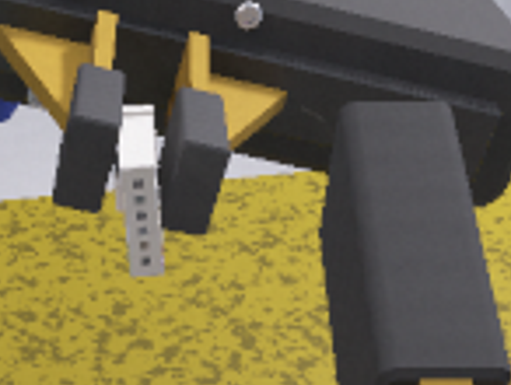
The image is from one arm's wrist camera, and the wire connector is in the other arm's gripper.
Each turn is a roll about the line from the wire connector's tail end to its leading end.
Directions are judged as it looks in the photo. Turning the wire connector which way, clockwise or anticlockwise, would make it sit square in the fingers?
clockwise
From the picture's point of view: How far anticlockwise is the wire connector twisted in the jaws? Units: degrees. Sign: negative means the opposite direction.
19.1
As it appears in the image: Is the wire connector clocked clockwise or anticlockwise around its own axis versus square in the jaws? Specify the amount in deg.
anticlockwise, 19.1 degrees
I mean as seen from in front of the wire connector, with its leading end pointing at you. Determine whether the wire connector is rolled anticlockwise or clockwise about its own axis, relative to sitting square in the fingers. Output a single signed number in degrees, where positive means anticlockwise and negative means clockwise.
19.1
